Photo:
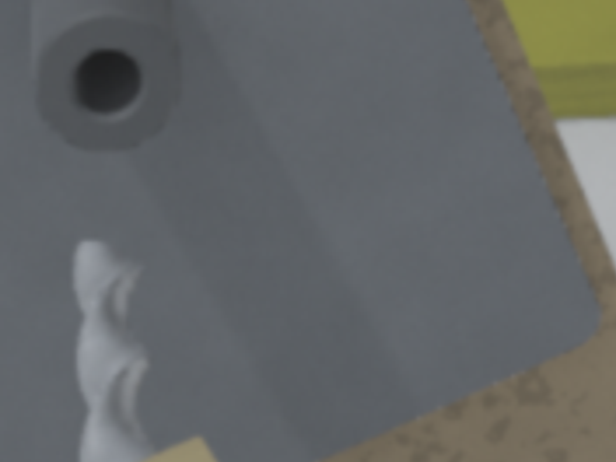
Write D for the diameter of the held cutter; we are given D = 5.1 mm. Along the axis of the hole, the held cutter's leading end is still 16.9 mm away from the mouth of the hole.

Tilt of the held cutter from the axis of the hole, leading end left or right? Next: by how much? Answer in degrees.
0°

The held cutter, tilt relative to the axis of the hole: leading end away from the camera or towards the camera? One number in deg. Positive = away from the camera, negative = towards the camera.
0

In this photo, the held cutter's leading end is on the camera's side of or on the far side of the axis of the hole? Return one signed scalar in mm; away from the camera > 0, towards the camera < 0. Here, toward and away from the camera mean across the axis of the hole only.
6.5

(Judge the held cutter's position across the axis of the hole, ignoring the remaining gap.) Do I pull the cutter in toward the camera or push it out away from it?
Pull it in toward the camera, 6.5 mm.
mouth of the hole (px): (107, 84)
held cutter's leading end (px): (108, 260)
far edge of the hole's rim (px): (109, 116)
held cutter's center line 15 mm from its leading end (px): (115, 361)
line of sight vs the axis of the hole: 22°
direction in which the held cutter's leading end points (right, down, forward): [0.04, -0.59, 0.80]
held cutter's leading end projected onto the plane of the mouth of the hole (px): (102, 163)
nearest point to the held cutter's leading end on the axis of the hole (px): (114, 176)
